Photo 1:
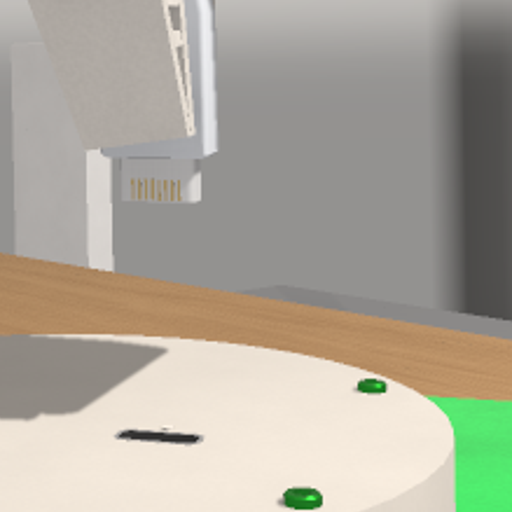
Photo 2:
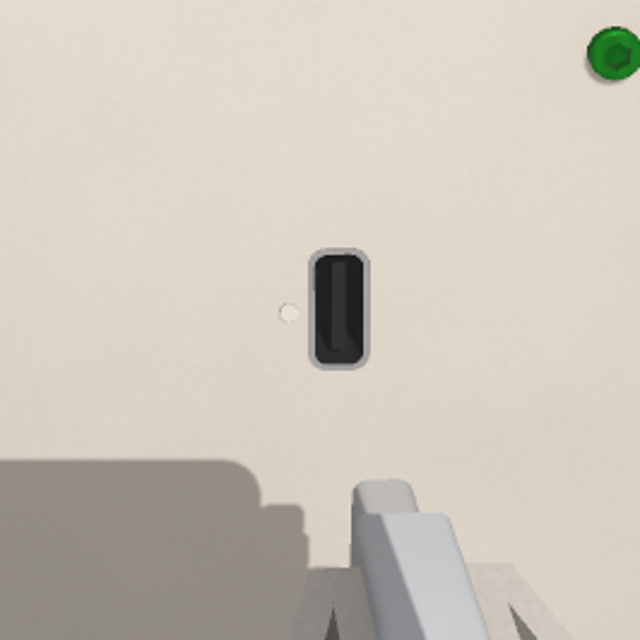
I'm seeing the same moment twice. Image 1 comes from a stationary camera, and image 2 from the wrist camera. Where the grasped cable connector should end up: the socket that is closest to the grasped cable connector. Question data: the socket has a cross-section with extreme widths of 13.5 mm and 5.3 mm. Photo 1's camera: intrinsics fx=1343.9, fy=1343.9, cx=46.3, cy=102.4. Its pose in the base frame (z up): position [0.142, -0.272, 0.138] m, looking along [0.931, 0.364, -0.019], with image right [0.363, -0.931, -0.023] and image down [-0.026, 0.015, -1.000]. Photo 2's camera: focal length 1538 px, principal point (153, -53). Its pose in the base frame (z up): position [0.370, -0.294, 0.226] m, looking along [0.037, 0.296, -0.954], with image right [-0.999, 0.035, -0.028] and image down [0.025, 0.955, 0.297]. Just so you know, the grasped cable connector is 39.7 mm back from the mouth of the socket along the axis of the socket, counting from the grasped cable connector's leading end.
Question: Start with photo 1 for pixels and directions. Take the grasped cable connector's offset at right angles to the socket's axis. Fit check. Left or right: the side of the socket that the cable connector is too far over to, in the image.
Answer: Right
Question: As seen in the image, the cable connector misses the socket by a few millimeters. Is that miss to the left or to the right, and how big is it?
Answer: To the right, 1.2 mm
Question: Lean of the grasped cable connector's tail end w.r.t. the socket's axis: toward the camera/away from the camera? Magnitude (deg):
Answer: 4° toward
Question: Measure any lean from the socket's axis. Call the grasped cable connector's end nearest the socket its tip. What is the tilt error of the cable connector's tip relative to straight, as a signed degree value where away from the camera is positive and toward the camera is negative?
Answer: +4°
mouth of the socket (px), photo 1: (159, 437)
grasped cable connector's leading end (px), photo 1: (160, 201)
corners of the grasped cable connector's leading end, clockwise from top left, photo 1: (118, 202), (128, 197), (203, 199), (194, 204)
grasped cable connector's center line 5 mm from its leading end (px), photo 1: (160, 171)
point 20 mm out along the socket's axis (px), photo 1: (156, 318)
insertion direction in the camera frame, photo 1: [0.02, 1.00, 0.02]
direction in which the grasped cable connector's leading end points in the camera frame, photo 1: [0.03, 1.00, 0.08]
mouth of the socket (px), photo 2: (339, 310)
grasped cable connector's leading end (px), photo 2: (379, 545)
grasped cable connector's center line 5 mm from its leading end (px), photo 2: (390, 586)
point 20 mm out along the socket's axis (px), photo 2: (357, 418)
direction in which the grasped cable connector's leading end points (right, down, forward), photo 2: [-0.03, -0.28, 0.96]
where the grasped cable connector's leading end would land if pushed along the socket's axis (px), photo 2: (338, 300)
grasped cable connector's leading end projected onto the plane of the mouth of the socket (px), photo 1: (166, 437)
